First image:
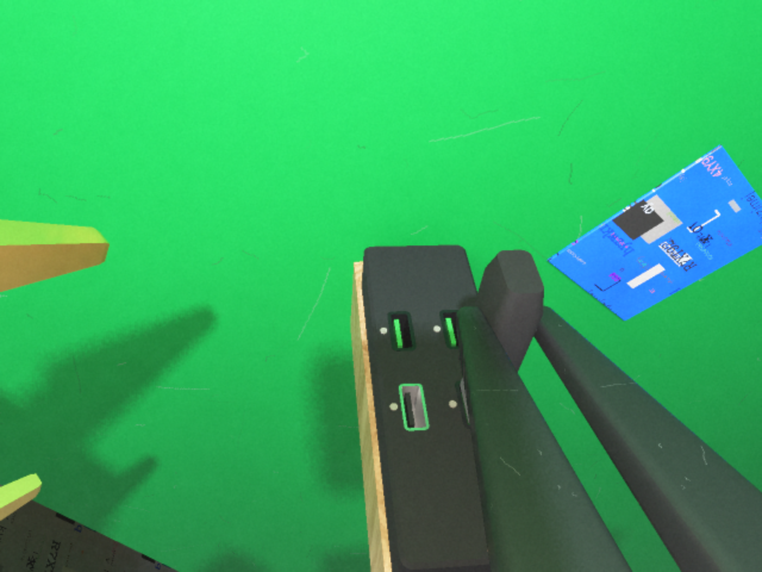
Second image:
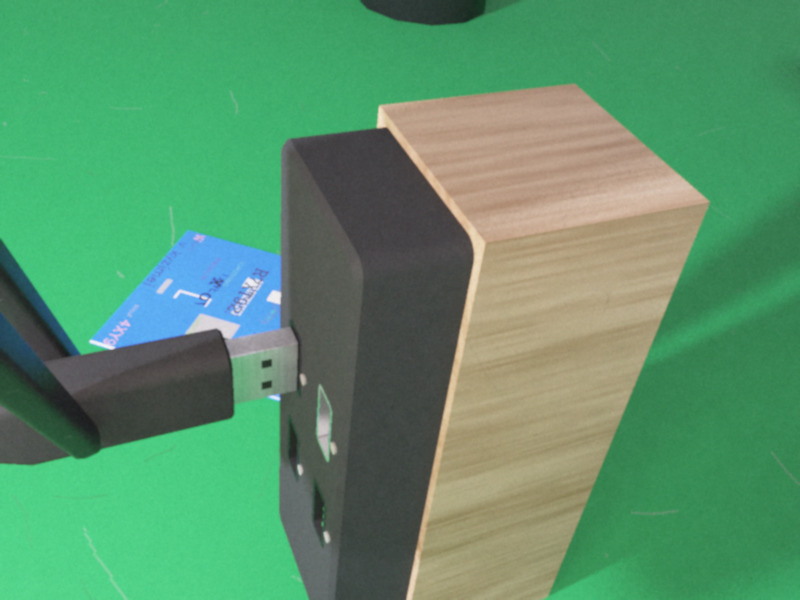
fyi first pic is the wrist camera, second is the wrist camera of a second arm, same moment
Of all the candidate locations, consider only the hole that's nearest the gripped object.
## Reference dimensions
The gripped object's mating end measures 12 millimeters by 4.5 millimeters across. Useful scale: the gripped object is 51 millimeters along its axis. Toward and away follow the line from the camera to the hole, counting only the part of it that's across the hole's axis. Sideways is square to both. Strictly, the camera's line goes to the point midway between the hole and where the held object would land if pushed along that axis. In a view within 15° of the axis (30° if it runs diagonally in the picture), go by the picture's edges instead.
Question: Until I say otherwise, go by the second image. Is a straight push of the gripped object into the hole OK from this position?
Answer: Yes. It's lined up and straight, so slide it straight in.
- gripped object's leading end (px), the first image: (472, 403)
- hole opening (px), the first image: (472, 403)
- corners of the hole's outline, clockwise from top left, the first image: (458, 384), (476, 383), (486, 424), (467, 425)
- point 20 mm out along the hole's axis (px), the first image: (487, 359)
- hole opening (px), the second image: (295, 358)
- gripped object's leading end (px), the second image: (294, 358)
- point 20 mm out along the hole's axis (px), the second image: (181, 383)
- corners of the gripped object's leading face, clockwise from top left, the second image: (291, 325), (299, 342), (297, 390), (290, 373)
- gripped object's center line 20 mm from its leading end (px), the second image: (180, 383)
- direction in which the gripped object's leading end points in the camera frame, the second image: [0.92, -0.18, 0.35]
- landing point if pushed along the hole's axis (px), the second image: (295, 358)
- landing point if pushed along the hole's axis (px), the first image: (472, 403)
